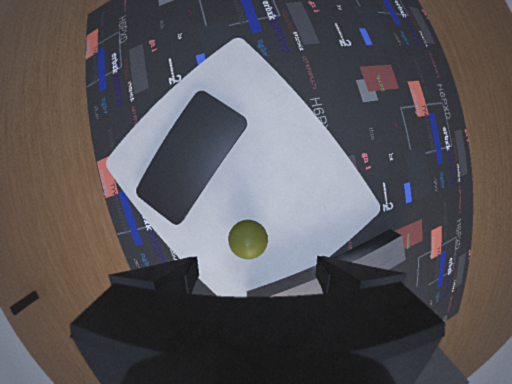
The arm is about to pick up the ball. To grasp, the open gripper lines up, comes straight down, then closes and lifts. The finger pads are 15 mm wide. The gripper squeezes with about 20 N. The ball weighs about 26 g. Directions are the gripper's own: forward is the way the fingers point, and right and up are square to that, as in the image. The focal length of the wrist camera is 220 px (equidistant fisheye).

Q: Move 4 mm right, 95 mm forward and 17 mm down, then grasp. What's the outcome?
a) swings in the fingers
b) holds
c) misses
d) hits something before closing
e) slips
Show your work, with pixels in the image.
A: Open fingertips: [224, 241] and [296, 240]
Their height above the table: 26 mm
Way in: clear.
The fingers overlap it by 18 mm from their tips.
Width at the pads: 41 mm
Once gripped, the pads press on it about 10° from head-on.
Weight: about 26 g
Center of mass: [248, 239], 1 mm horizontally from the middle of where it's gripped
The pads can hold that.
Answer: b

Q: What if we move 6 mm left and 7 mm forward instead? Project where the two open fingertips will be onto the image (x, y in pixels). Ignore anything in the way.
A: [192, 261] and [305, 261]

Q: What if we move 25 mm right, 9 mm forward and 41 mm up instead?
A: [235, 201] and [350, 200]

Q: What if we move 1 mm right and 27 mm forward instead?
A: [207, 250] and [308, 250]

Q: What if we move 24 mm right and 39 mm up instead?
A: [233, 209] and [355, 207]
